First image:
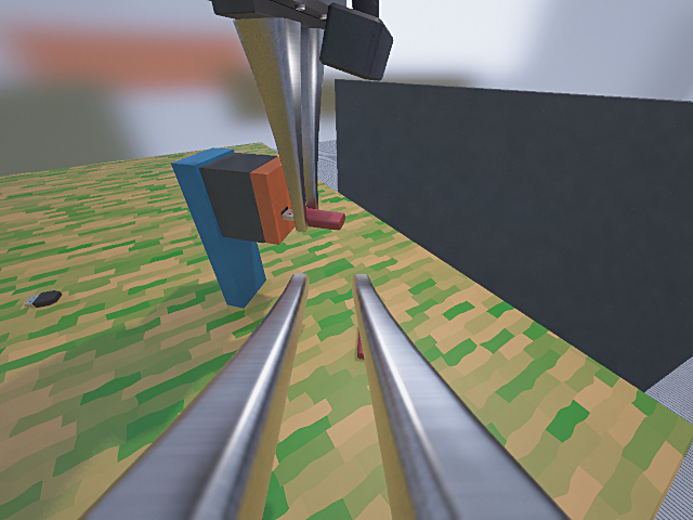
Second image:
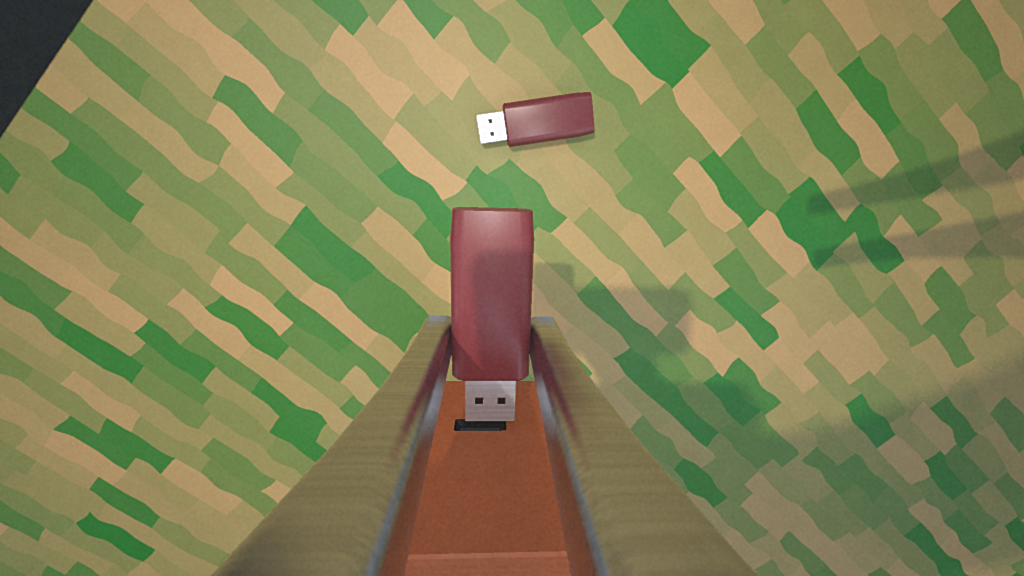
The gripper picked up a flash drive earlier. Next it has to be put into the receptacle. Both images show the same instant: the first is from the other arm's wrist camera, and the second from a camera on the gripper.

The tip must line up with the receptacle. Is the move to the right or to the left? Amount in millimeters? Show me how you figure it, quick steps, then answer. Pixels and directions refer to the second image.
Tip at (490, 416), receptacle at (480, 424)
Gap along the axis ≈ 1.5 mm
Pushed straight in, it lands at (490, 421)
Its miss has a component of 9.6 px to the right
Scale that way ≈ 4.06 px/mm
Offset = 9.6 / 4.06 = 2.4 mm
Answer: left, 2.4 mm

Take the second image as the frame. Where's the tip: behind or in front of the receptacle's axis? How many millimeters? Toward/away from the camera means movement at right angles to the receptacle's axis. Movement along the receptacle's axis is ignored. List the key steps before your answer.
The second image: tip at (490, 416), receptacle at (480, 424)
The first image: tip at (285, 214), receptacle at (284, 211)
Let g be the gap along the axis, d the offset away from the second image's camera, and s the offset to the right in the second image
s ≈ 2.4 mm
In the second image it looks 1.9 mm out along the axis: 0.84 g + 0.54 d - 0.01 s = 1.9
In the first image it looks 2.2 mm across the axis (down is positive): 0.87 d + 0.49 s = 2.2
Solving: g = 1.5 mm, d = 1.2 mm
Answer: behind, 1.2 mm
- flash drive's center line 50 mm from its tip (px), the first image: (341, 221)
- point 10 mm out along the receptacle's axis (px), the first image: (295, 212)
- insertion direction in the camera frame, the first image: [-0.96, -0.16, 0.22]
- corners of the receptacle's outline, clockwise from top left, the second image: (455, 419), (505, 418), (506, 430), (453, 431)
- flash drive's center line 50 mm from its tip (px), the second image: (492, 211)
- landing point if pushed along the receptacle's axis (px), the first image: (283, 214)

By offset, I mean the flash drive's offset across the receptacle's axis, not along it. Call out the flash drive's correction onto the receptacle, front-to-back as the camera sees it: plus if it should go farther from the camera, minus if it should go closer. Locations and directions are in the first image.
+1.5 mm
